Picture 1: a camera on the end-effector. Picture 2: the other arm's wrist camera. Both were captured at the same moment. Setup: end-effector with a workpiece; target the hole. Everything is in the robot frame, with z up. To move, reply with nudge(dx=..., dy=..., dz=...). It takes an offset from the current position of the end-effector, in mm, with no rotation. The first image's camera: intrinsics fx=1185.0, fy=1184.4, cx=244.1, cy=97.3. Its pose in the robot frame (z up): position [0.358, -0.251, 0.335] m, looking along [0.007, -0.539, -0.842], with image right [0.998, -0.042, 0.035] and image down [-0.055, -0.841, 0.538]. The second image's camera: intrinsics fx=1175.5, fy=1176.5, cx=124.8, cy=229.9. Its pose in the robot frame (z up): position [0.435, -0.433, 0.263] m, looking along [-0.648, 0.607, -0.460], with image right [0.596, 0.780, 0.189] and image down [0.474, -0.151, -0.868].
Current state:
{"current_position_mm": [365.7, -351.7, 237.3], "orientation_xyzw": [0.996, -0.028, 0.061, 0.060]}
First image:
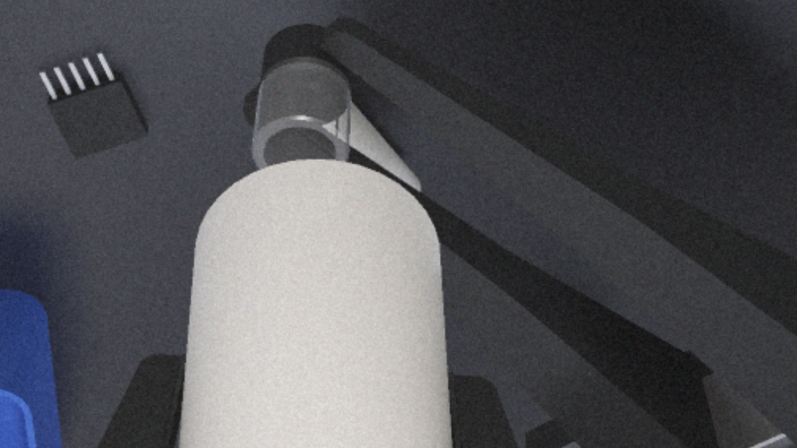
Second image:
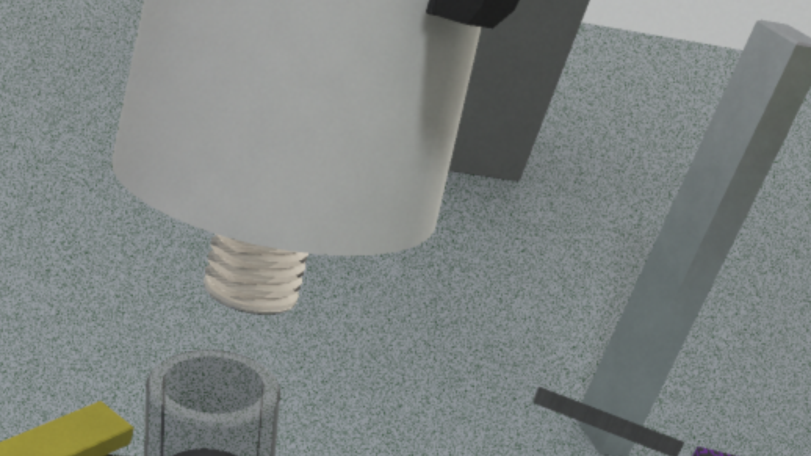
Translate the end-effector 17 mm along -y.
nudge(dx=0.0, dy=-17.0, dz=0.0)
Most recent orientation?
[0.996, -0.028, 0.061, 0.060]
